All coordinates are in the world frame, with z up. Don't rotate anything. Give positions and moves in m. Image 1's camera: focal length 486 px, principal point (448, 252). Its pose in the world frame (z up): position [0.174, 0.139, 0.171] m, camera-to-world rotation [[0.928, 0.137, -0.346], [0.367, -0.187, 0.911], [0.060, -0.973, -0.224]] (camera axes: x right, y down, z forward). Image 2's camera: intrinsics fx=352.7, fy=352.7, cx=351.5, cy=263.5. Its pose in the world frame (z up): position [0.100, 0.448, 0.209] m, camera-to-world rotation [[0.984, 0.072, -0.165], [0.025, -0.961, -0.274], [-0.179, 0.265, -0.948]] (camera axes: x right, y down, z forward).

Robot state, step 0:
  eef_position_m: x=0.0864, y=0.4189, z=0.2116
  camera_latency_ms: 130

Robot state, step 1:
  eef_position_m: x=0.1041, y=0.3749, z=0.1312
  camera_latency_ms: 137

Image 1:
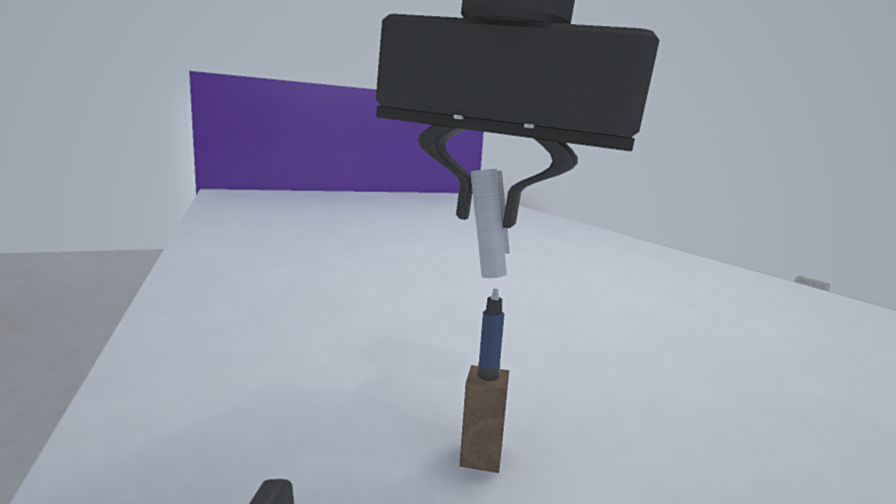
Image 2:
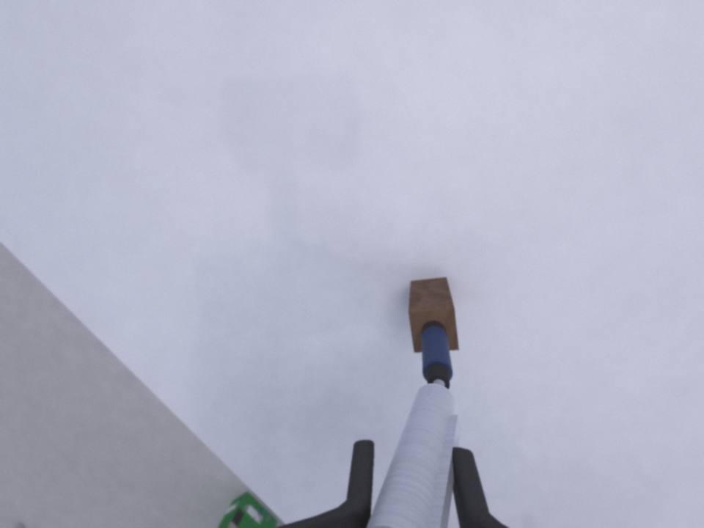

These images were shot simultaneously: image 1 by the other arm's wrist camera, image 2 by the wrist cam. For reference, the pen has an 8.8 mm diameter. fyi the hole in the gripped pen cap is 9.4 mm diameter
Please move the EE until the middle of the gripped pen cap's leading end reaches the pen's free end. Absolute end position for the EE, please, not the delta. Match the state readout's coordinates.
x=0.1058, y=0.3736, z=0.1246

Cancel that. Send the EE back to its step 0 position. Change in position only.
x=-0.0177, y=0.0440, z=0.0804
